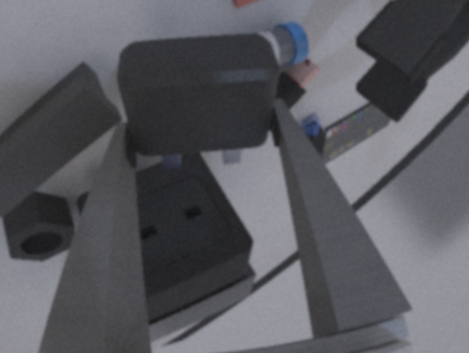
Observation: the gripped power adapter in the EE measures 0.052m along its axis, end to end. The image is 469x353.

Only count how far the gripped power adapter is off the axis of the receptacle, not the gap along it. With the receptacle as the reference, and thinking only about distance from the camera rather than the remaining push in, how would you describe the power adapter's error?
Further from the camera than the target
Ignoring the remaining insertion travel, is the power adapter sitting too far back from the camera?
Yes.
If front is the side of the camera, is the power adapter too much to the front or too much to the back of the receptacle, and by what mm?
Too much to the back, 5.5 mm.
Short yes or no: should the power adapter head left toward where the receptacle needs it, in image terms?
Yes
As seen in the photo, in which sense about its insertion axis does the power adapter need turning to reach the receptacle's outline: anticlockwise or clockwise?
anticlockwise
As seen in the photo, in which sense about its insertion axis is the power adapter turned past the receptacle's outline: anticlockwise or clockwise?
clockwise
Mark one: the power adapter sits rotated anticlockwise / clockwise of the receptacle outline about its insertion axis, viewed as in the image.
clockwise
